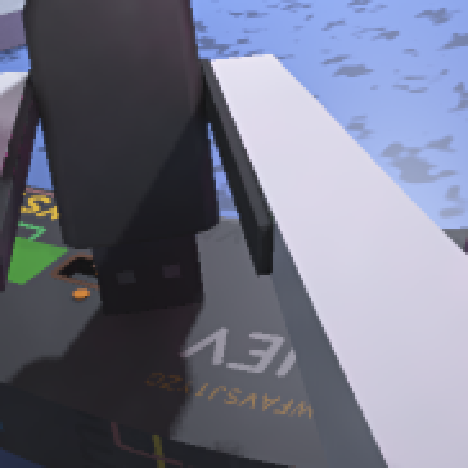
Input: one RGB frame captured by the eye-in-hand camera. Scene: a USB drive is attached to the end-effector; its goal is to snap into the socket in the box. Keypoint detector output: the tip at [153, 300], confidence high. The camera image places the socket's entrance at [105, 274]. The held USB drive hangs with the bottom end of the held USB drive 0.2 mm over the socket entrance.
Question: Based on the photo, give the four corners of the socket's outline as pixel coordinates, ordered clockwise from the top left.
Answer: [55, 274], [78, 256], [158, 273], [136, 294]
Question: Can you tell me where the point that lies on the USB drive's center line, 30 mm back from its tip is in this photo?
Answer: [119, 84]
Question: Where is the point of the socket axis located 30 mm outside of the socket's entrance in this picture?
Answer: [70, 71]
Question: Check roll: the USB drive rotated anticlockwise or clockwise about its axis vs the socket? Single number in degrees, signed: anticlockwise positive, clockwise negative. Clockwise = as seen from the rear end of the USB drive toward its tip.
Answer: +34
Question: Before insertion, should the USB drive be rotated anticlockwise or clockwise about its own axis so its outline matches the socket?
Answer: clockwise
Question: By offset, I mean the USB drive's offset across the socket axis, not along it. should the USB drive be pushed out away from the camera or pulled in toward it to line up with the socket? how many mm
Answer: pushed out away from the camera, 8.4 mm
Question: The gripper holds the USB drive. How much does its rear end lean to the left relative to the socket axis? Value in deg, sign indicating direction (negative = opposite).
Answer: 0
